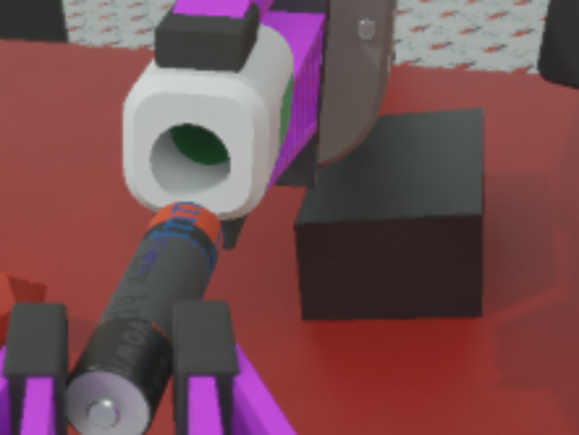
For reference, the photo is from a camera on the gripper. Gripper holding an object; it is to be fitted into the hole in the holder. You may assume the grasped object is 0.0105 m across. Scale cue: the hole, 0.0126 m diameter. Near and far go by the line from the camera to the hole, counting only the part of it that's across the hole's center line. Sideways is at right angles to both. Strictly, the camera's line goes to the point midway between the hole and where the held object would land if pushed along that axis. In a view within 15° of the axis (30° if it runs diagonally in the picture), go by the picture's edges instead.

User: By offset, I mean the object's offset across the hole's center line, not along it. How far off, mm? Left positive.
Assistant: -4.3 mm
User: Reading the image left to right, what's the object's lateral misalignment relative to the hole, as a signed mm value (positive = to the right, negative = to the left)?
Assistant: +4.3 mm
